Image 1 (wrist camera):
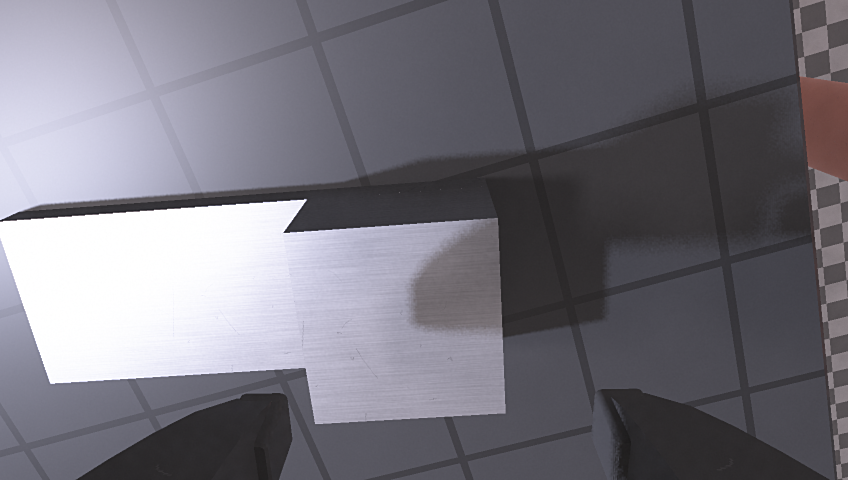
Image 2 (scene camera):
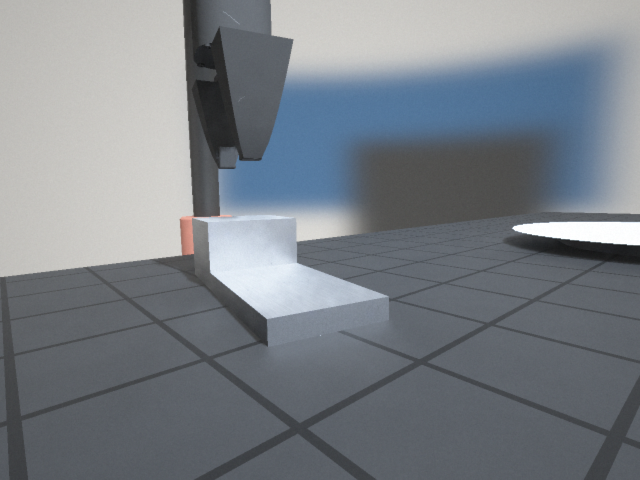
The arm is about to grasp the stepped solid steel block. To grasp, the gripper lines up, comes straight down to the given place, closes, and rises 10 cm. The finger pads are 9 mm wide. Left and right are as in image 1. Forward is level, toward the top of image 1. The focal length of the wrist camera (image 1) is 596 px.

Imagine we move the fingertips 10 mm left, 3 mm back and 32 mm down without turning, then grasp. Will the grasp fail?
Yes.
